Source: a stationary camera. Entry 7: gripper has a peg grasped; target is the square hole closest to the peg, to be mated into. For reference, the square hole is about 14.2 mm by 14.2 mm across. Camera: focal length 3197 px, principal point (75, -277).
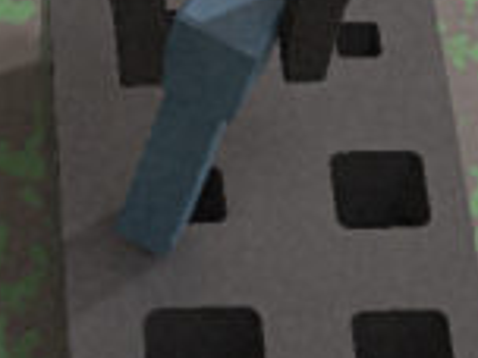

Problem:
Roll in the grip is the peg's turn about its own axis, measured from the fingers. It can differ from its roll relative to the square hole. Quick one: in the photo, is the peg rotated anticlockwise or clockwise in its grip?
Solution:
It's rotated clockwise in its grip.
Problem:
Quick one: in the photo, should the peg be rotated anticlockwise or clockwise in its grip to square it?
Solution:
It should be rotated anticlockwise in its grip.
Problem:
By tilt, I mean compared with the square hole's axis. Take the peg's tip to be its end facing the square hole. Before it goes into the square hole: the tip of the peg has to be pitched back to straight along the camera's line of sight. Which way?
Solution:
Away from the lens
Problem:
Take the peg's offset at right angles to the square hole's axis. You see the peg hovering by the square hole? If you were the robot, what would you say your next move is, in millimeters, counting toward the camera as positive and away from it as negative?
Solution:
-9.6 mm
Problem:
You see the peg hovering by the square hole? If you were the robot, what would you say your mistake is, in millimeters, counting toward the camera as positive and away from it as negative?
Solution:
+9.6 mm
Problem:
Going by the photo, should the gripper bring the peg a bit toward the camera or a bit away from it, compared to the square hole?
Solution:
A bit away from the camera, 9.6 mm.
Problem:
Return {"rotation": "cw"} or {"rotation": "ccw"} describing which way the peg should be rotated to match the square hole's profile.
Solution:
{"rotation": "ccw"}
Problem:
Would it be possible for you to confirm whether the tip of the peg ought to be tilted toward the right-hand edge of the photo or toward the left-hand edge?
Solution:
It ought to be tilted toward the right-hand edge.
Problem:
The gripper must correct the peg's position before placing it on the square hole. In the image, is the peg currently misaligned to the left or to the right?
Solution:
To the left
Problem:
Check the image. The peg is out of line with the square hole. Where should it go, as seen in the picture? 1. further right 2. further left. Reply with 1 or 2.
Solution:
1
